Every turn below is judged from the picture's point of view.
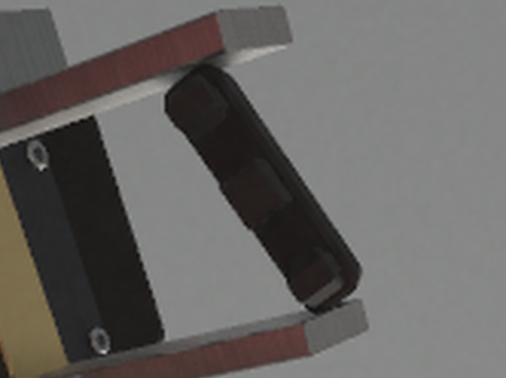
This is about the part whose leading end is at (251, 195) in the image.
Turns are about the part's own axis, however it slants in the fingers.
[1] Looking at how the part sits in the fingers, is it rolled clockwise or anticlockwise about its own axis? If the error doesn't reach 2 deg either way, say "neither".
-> Anticlockwise
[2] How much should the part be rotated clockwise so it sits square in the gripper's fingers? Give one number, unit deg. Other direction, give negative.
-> 20
